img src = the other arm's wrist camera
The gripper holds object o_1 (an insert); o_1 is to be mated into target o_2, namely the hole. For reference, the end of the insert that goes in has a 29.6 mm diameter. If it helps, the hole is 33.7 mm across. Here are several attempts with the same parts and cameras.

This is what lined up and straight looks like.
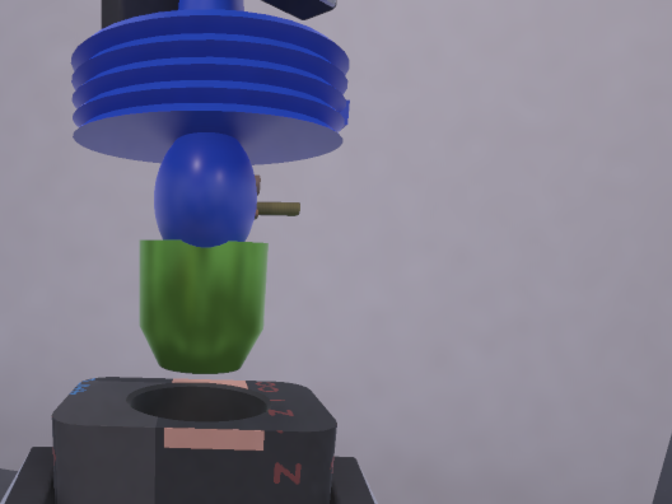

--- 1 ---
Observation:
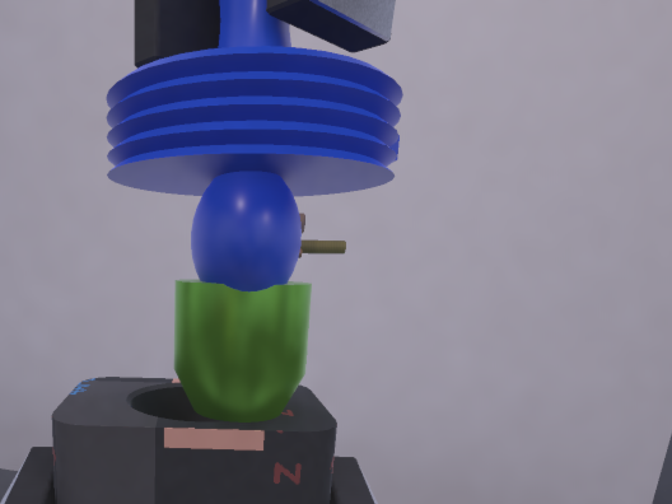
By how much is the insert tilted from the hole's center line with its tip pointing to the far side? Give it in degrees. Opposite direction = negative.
-1

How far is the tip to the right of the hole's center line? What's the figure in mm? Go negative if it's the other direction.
9.2

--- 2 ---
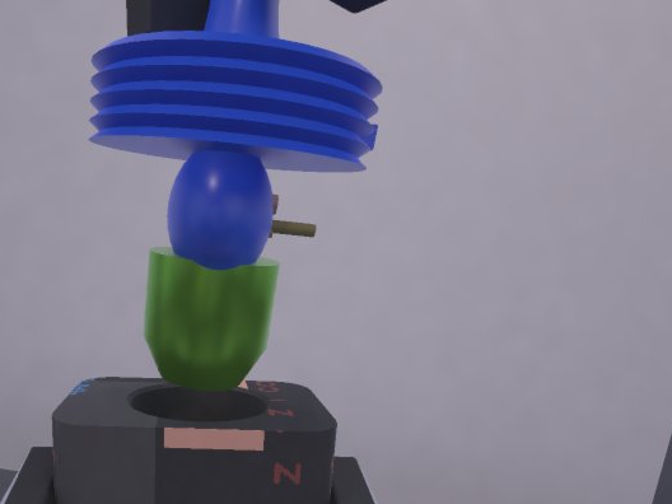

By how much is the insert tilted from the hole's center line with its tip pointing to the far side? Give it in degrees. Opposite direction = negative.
5

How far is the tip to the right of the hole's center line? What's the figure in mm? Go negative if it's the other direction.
0.2

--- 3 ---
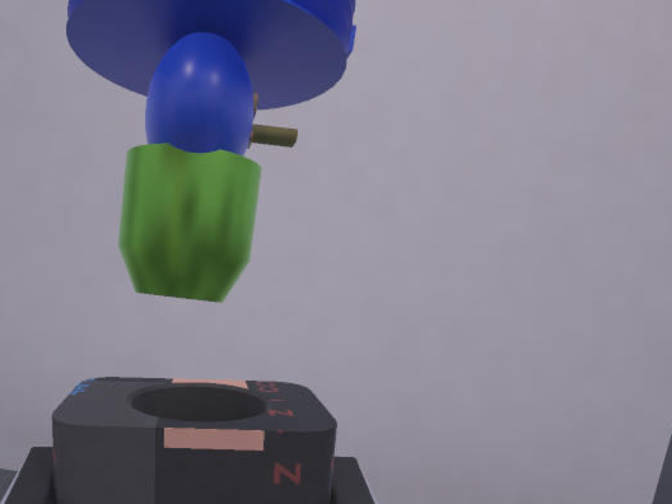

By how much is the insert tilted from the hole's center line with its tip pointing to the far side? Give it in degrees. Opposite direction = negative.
-4

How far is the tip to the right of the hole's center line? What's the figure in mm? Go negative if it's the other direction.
-5.3

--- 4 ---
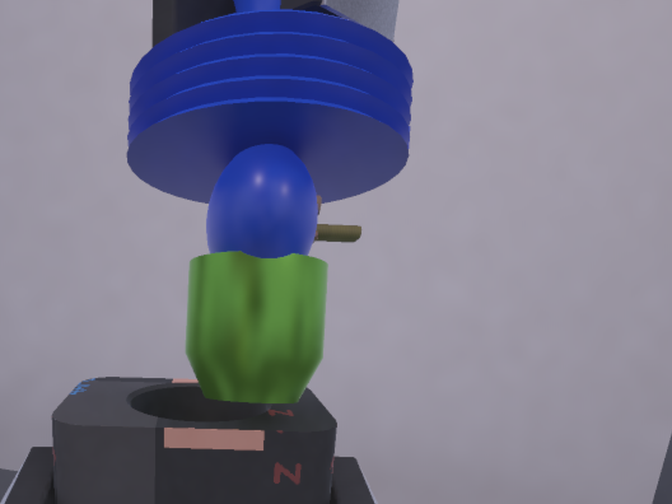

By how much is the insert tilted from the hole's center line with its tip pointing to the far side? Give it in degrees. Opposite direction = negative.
-12

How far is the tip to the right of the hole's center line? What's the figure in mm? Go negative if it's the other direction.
12.0

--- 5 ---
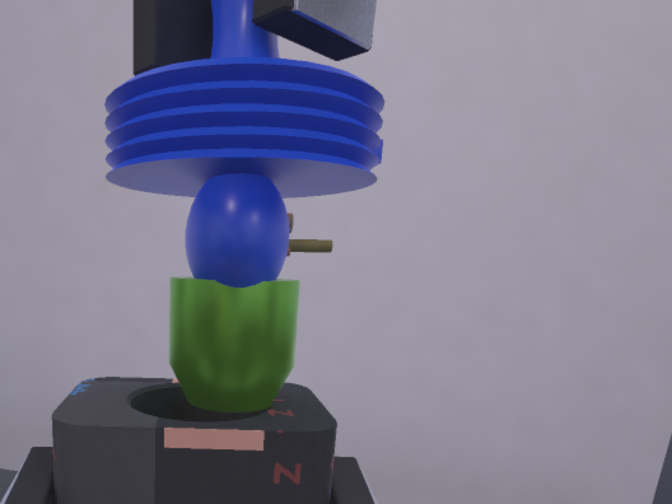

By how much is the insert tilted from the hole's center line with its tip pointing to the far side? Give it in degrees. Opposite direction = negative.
-1

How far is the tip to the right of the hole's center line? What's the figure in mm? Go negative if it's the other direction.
7.4

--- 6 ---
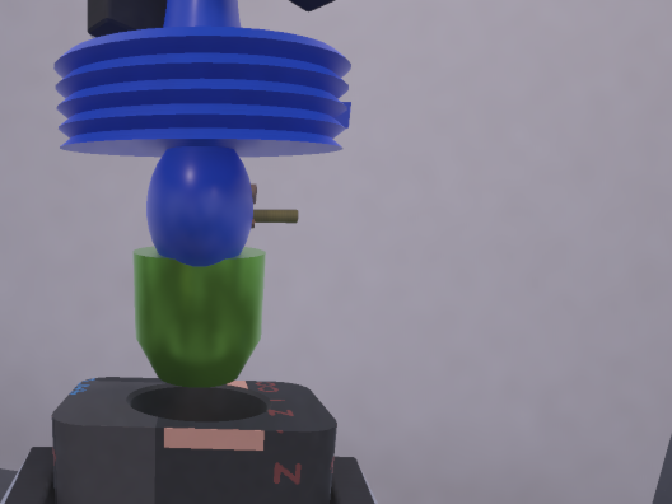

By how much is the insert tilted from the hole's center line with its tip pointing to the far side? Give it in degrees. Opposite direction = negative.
7

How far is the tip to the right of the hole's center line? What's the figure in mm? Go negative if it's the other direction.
-0.5

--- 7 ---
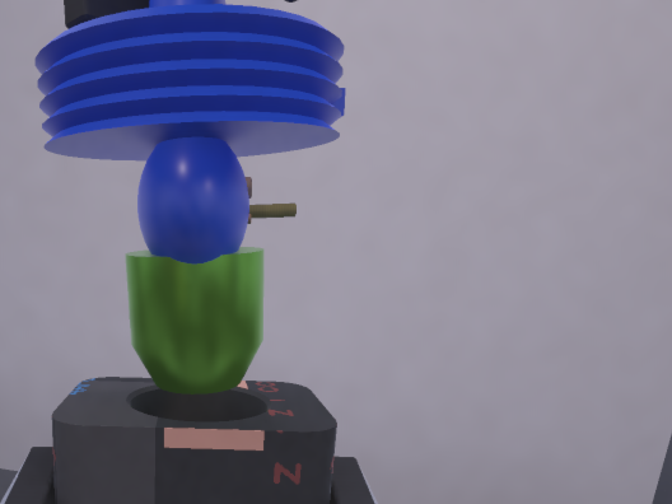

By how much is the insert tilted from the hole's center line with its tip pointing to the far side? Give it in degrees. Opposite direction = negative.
4

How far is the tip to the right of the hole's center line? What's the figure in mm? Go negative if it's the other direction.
-0.3
